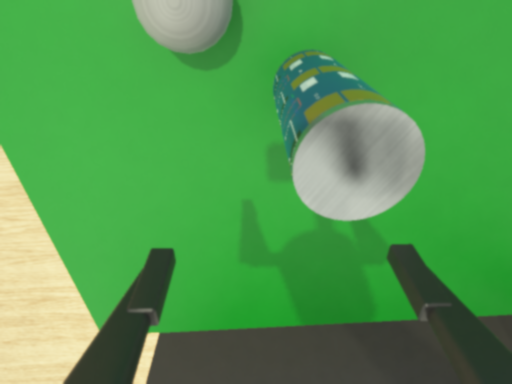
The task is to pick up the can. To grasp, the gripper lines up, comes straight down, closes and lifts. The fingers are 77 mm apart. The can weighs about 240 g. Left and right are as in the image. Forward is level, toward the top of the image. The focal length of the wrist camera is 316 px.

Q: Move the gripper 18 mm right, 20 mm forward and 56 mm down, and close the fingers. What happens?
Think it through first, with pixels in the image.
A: Open fingertips: [230, 142] and [389, 140]
Their height above the table: 106 mm
Way in: a finger hits the can at [416, 174].
Answer: A finger hits the can on the way in.

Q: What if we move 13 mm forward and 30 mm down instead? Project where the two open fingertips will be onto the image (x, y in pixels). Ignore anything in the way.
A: [185, 182] and [368, 179]

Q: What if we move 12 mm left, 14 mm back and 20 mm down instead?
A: [161, 247] and [336, 244]

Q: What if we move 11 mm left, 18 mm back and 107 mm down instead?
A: [193, 165] and [307, 163]

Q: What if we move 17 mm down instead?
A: [183, 225] and [372, 222]
